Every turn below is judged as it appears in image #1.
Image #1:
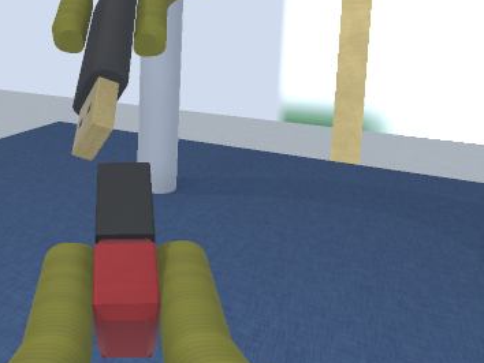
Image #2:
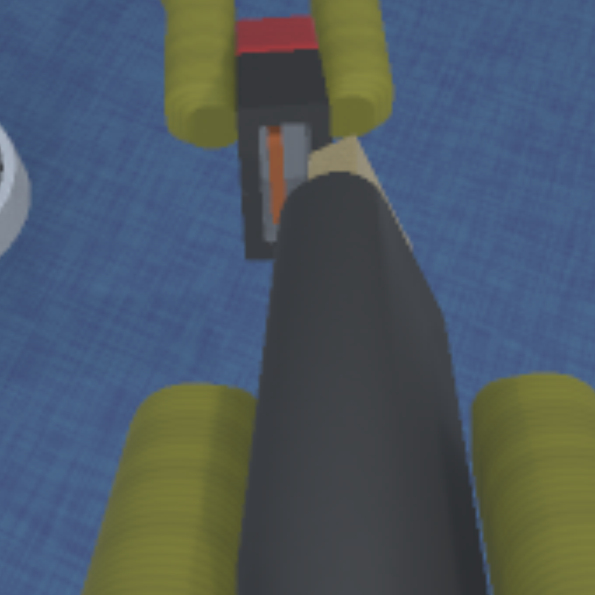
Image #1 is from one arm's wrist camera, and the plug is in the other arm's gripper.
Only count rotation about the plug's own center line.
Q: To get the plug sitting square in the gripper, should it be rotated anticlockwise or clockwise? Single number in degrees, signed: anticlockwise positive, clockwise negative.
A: 23.5
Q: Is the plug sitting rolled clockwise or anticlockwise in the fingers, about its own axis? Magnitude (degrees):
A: clockwise, 23.5°
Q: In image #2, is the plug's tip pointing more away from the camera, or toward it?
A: away
